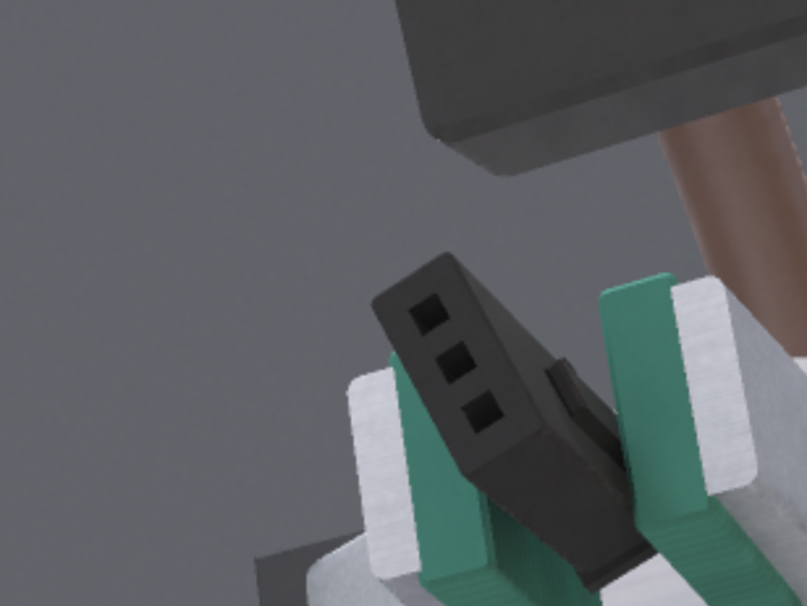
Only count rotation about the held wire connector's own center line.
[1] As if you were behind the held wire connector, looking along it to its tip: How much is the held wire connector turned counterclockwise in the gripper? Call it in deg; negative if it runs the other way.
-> -18
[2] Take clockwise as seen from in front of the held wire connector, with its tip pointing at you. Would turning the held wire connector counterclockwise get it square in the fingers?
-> no
